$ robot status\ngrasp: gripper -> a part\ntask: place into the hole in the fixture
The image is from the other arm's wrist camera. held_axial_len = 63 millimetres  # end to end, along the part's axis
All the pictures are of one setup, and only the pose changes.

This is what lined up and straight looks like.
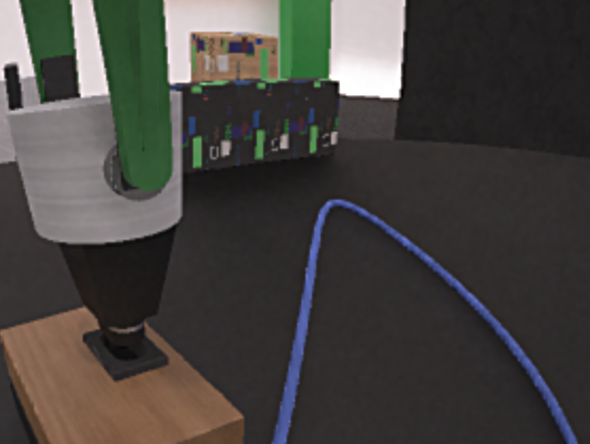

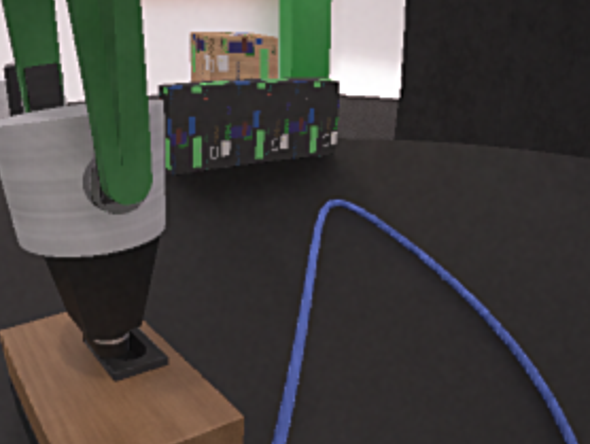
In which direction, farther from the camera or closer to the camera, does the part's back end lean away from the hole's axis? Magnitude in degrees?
0.0°
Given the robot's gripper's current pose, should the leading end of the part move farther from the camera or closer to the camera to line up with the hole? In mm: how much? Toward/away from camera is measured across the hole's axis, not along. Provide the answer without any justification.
1.9 mm farther
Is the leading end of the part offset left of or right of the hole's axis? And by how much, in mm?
4.5 mm left
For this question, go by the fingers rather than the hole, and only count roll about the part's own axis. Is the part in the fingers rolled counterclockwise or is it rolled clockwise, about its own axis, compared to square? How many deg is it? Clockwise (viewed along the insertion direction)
0.0°

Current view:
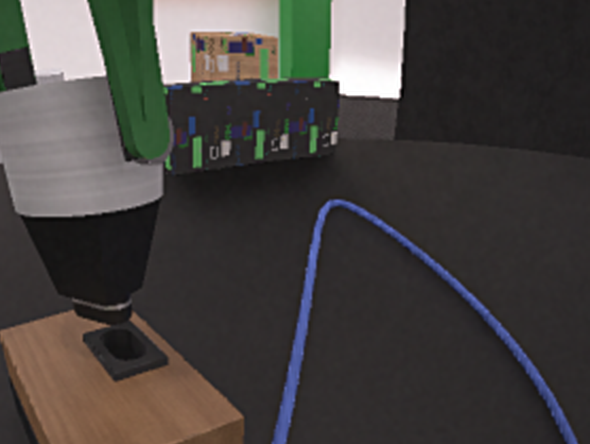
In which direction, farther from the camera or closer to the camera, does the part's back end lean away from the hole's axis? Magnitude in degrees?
2.7° farther
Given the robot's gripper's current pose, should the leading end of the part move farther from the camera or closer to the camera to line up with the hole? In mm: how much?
2.5 mm closer
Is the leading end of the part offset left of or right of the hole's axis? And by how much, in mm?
4.5 mm left
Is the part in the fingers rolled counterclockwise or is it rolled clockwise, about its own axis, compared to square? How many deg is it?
12.9° counterclockwise

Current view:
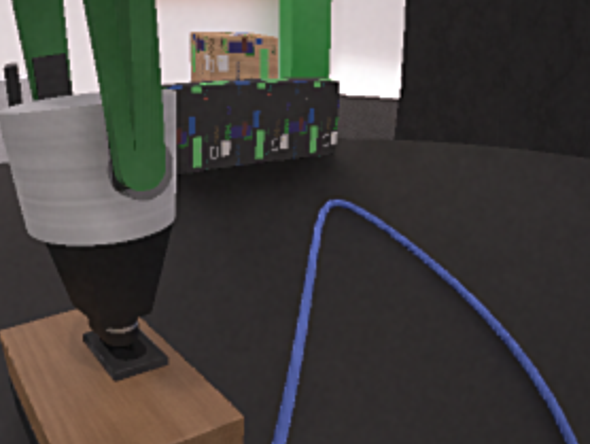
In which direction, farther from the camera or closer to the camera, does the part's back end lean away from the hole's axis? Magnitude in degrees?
1.3° closer
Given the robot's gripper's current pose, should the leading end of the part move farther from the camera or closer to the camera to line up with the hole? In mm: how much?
0.5 mm farther
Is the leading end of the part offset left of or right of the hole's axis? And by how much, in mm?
2.2 mm left
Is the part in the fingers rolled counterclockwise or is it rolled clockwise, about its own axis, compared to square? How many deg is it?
7.1° counterclockwise

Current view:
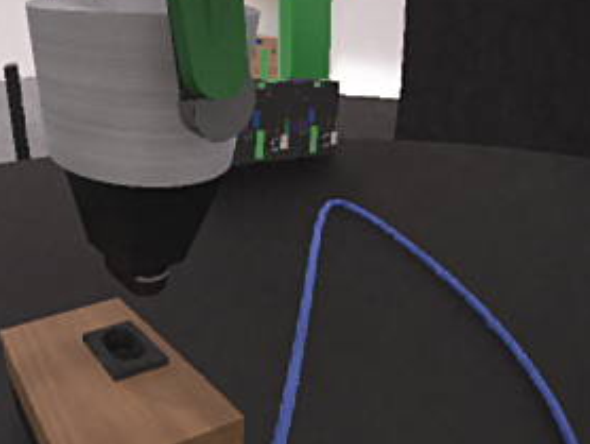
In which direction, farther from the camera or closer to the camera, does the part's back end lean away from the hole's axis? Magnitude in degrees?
13.7° closer
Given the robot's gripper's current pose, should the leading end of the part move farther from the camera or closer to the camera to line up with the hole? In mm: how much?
12.4 mm farther
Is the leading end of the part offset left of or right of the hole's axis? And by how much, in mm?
4.9 mm right
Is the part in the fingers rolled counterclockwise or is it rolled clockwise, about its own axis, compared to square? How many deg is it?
10.5° counterclockwise
